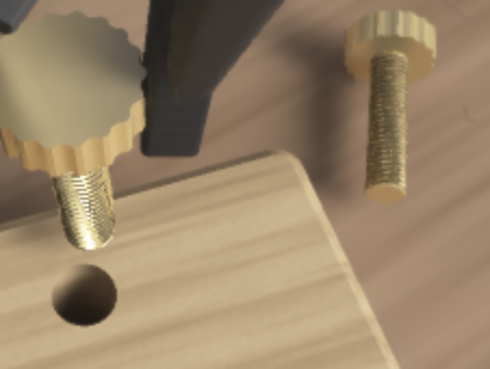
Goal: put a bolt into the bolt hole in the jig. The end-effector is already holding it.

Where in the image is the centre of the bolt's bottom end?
(89, 228)
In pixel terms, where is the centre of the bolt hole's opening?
(83, 294)
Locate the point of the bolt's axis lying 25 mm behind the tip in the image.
(68, 106)
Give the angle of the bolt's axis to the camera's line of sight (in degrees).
26.5 degrees
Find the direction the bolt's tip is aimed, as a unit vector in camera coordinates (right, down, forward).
[0.10, 0.48, 0.87]
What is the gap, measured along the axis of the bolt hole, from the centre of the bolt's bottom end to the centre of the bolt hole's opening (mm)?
4.3 mm
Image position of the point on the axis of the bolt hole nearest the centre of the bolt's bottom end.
(84, 280)
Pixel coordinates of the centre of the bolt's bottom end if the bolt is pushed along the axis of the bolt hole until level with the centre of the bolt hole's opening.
(88, 243)
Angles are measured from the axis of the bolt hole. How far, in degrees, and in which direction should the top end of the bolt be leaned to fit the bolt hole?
5.6° to the right
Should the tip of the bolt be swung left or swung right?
It should be swung left.
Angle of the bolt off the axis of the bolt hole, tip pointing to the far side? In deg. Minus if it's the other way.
-0.7
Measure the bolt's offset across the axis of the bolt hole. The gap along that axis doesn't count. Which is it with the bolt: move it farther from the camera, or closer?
Move it closer to the camera, 6.3 mm.
